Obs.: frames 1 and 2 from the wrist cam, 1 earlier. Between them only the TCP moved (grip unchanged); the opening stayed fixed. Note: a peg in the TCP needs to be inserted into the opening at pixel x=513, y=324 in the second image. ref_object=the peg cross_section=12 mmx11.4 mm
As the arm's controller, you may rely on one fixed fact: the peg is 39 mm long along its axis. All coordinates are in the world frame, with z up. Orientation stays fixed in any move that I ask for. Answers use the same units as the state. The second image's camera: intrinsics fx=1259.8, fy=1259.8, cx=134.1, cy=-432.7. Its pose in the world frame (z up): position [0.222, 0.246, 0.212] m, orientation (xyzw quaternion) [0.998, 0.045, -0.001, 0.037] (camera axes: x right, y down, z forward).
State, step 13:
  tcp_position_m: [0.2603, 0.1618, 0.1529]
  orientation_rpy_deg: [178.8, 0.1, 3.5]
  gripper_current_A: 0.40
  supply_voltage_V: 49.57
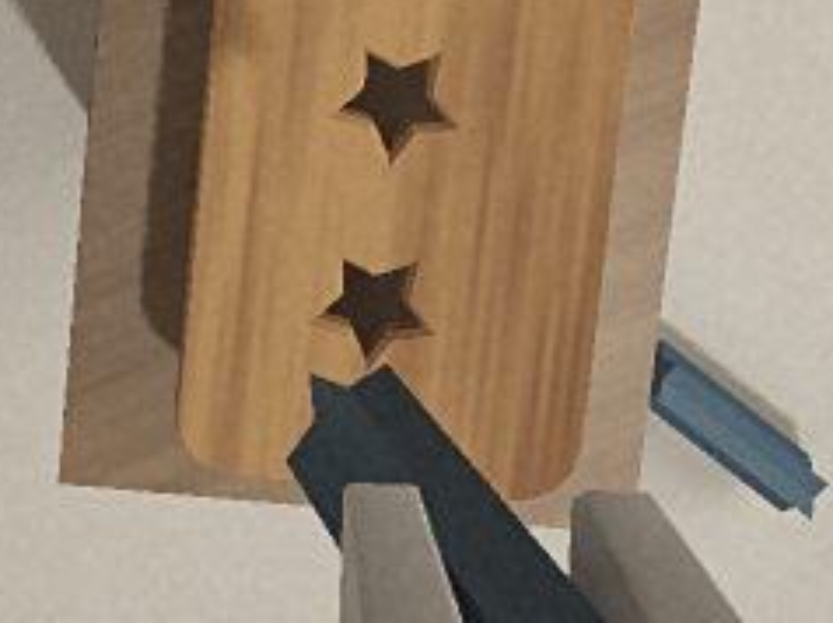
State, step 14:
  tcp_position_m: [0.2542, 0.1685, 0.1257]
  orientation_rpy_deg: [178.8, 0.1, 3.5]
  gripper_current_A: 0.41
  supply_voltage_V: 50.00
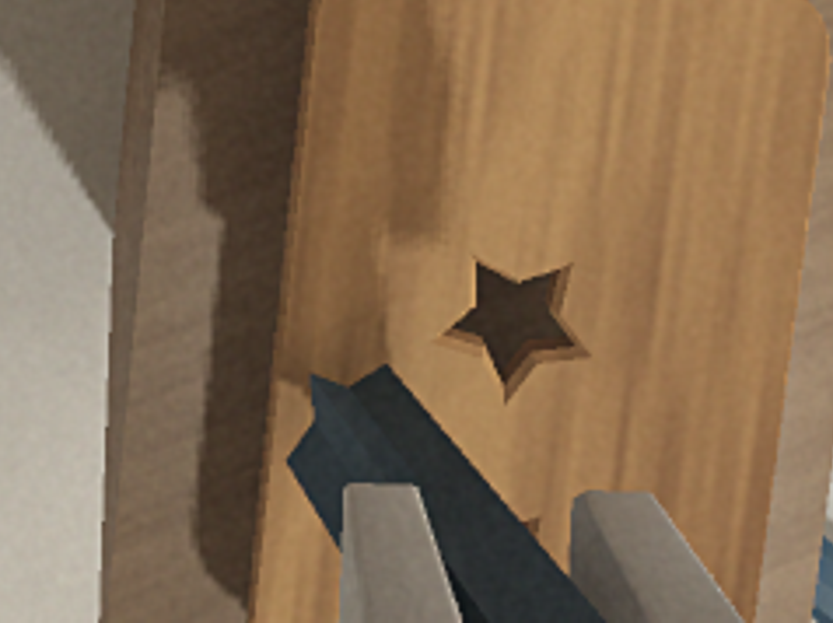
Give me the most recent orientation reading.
[178.8, 0.1, 3.5]
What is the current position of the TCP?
[0.2542, 0.1685, 0.1257]
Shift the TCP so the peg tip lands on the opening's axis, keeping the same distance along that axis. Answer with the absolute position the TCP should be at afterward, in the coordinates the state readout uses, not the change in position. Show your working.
Now at [0.2542, 0.1685, 0.1257]
Move by [0.0151, 0.0084, 0.0000]
x: 0.2542 + 0.0151 = 0.2693
y: 0.1685 + 0.0084 = 0.1769
z: 0.1257 + 0.0000 = 0.1257
Answer: [0.2693, 0.1769, 0.1257]
